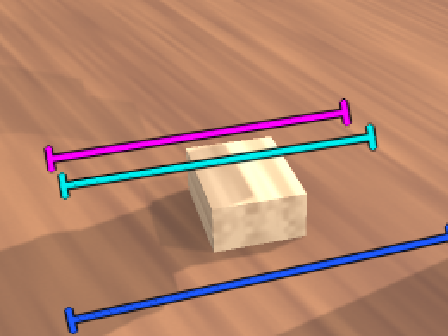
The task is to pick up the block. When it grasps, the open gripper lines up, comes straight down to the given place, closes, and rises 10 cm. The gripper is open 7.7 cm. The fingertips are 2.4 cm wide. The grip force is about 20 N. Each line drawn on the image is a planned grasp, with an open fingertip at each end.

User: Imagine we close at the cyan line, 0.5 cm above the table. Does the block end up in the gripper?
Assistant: Yes.
